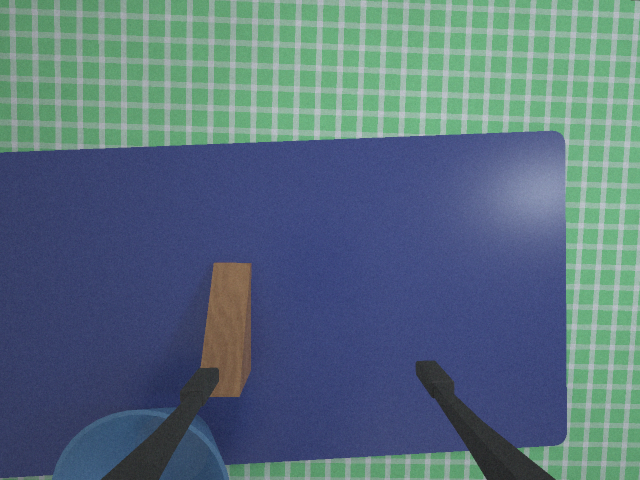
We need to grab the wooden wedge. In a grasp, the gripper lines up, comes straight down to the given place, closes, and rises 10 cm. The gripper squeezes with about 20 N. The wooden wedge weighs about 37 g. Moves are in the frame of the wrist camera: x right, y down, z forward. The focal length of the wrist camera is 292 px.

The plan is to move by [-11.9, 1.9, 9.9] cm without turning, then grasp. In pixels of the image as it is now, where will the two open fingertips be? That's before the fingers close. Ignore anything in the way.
[113, 341] and [228, 338]

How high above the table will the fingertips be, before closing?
1.5 cm

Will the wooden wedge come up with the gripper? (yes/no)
no
